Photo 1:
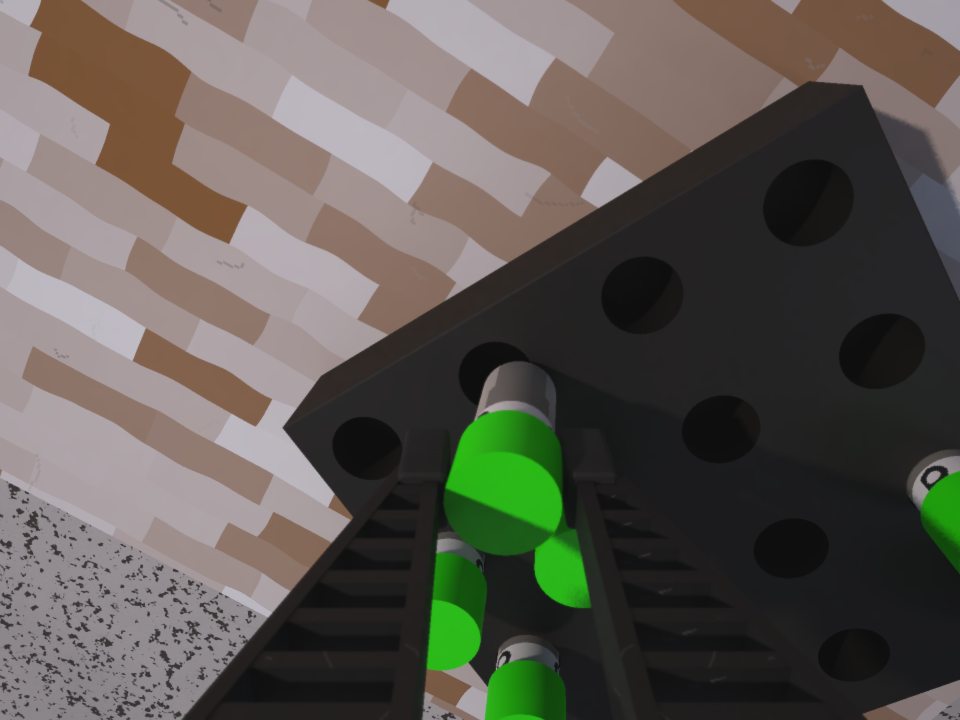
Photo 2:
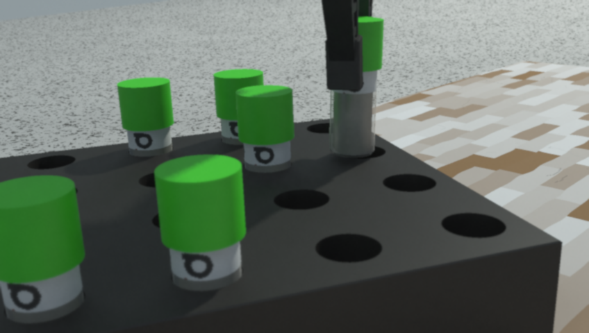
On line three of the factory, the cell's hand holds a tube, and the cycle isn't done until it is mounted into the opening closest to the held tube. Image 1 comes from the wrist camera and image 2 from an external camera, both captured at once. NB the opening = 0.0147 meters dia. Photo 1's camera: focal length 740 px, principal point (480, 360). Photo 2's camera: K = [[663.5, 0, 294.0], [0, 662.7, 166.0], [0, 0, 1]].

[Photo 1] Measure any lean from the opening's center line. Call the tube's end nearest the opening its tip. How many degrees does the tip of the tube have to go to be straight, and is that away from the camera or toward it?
2°, toward the camera
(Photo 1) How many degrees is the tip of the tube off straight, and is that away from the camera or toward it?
2°, away from the camera
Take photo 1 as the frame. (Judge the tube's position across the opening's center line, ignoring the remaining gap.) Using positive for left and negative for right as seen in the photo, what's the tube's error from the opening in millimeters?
-5 mm
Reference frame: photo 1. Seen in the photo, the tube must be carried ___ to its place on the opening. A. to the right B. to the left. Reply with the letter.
B
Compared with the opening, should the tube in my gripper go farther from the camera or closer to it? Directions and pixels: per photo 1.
It should go closer to the camera.
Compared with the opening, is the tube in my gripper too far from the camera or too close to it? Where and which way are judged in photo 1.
It's too far from the camera.
